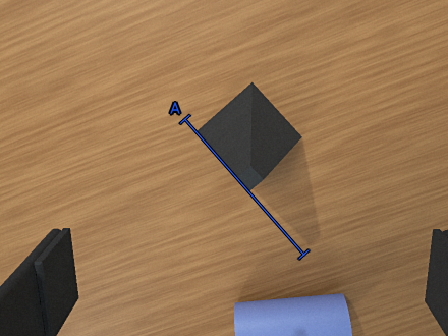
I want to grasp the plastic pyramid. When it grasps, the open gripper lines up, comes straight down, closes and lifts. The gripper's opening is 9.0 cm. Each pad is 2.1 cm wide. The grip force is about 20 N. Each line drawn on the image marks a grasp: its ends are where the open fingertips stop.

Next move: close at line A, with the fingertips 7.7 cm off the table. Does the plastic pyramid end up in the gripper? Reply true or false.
false
